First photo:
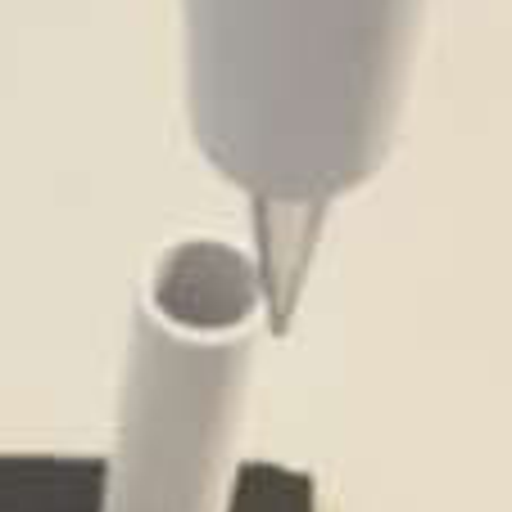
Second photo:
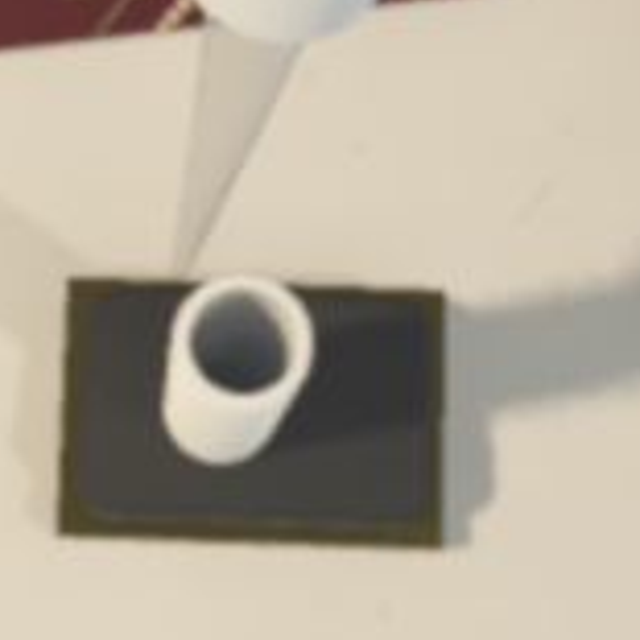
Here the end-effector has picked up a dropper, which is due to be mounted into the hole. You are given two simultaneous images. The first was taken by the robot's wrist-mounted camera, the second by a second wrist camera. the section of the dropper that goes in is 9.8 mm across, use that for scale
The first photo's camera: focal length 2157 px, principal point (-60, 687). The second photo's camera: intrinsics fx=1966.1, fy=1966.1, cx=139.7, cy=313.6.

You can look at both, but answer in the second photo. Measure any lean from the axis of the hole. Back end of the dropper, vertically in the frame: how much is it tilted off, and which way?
16°, up
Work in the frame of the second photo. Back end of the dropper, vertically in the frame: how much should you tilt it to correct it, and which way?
16°, down
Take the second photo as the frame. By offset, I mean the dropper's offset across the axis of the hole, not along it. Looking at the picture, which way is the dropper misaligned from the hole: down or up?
Up
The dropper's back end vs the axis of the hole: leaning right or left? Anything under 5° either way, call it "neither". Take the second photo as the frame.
right
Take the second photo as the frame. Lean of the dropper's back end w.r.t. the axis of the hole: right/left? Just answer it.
right
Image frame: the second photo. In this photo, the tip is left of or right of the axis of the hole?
left
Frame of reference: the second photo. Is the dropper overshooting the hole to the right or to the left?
left
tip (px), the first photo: (278, 328)
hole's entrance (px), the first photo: (205, 284)
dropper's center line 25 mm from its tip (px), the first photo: (286, 237)
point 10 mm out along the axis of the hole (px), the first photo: (216, 223)
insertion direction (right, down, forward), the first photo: [0.00, 0.43, 0.90]
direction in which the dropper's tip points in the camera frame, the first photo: [0.13, 0.16, 0.98]
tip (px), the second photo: (180, 267)
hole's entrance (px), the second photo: (243, 341)
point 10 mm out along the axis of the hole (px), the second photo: (248, 326)
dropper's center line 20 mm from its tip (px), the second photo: (211, 170)
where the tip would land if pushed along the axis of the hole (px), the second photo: (179, 272)
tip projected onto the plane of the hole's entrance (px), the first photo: (274, 344)
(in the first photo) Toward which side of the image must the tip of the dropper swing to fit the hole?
Left
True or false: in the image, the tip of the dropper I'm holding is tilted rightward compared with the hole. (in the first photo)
True
